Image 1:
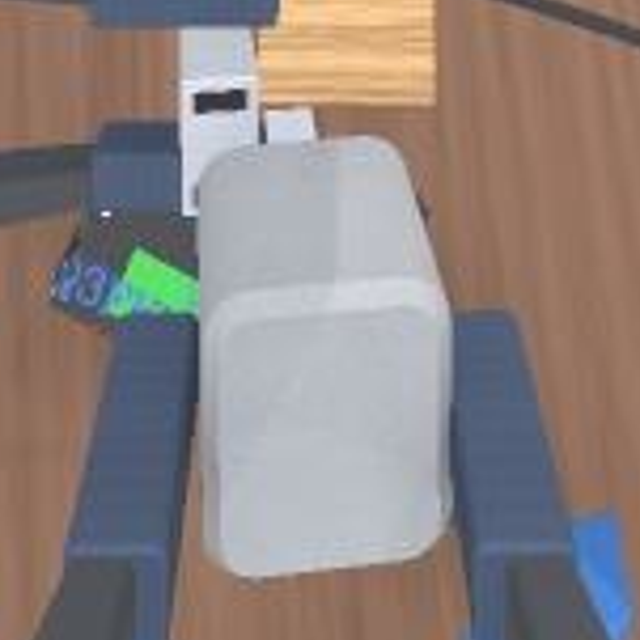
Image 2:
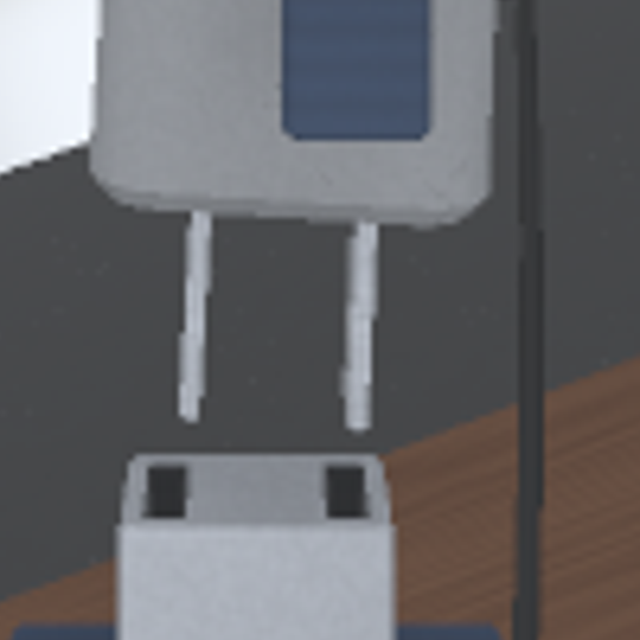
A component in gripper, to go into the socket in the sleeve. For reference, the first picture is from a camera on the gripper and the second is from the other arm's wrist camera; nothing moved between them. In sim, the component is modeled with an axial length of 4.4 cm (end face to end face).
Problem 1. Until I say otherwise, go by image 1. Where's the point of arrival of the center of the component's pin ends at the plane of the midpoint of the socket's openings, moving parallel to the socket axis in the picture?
(286, 151)

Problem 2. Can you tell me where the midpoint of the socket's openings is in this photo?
(220, 147)

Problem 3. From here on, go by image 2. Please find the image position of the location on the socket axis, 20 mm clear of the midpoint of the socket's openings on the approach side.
(255, 194)

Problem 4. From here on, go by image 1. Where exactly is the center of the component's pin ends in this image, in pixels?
(287, 157)

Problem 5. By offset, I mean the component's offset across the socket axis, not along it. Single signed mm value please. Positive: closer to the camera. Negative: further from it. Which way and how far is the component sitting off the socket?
-2.3

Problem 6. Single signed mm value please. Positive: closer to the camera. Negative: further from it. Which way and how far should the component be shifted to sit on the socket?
2.3

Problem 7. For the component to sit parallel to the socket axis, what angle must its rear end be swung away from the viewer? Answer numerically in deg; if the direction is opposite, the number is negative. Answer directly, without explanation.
-3

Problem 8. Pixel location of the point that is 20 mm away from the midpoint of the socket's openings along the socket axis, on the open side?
(226, 243)

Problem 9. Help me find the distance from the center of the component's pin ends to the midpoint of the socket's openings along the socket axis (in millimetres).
1.4

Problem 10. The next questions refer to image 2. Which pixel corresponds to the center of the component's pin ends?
(272, 408)

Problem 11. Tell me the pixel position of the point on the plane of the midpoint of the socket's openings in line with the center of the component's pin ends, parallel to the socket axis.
(272, 428)

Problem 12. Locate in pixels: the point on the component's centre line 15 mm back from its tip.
(283, 204)

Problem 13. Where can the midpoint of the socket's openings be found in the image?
(255, 489)
